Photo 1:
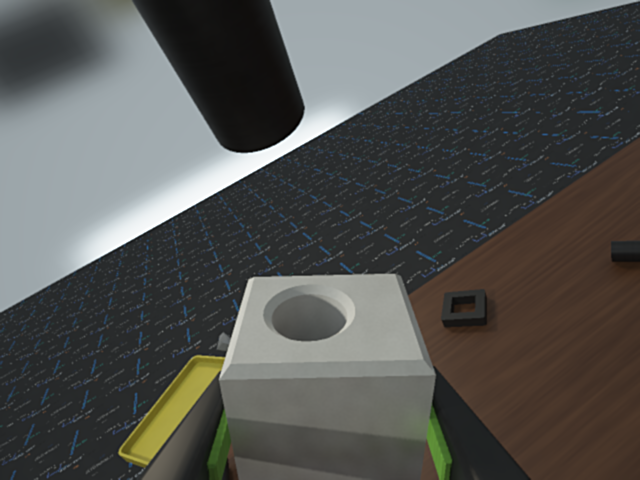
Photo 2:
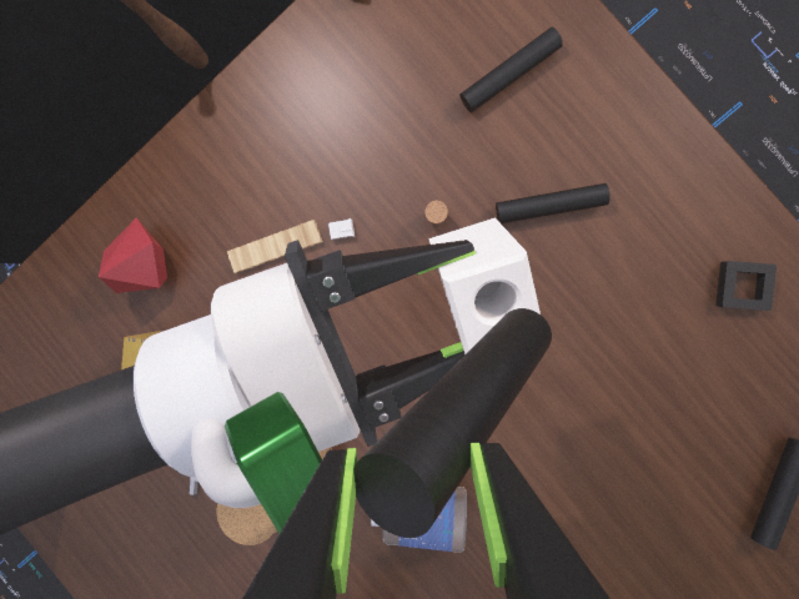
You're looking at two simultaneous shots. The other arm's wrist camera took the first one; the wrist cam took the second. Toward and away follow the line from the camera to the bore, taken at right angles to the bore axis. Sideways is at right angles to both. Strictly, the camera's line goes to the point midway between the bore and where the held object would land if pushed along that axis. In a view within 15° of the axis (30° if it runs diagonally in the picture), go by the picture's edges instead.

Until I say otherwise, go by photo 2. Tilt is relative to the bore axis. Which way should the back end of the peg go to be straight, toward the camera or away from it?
Away from the camera, by 21°.

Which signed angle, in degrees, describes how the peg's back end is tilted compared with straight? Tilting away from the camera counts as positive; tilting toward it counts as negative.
-21°

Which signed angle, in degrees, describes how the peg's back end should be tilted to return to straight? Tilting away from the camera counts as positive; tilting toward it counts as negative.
+21°

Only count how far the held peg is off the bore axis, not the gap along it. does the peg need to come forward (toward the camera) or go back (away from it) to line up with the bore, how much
back, 8 mm

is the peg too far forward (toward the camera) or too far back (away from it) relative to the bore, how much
too far forward, 8 mm

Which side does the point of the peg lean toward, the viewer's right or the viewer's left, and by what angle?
The viewer's right, 25°

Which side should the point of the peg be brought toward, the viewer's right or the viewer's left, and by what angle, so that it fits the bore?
The viewer's left, 25°
